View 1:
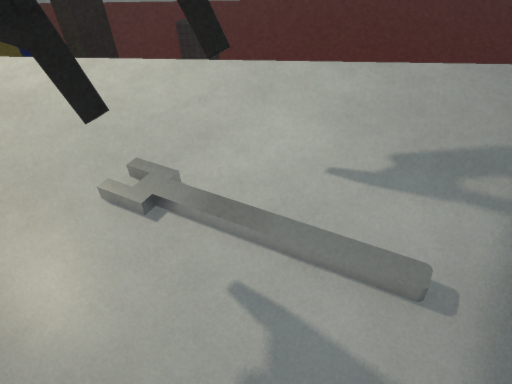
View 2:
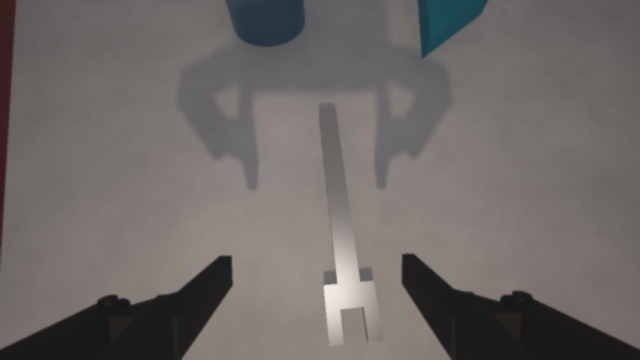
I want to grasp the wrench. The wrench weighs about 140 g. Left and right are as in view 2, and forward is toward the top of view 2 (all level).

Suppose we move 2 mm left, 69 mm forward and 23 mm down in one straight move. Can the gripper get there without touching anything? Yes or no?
Yes

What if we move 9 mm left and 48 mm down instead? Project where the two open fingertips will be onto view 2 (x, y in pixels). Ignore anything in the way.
[240, 282] and [363, 280]

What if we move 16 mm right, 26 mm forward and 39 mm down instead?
[285, 233] and [407, 231]

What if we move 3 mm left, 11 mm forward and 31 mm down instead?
[245, 256] and [378, 255]

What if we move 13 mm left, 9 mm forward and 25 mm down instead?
[223, 260] and [361, 258]

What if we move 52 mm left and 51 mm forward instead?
[141, 163] and [284, 162]

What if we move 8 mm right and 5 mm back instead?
[249, 284] and [421, 282]
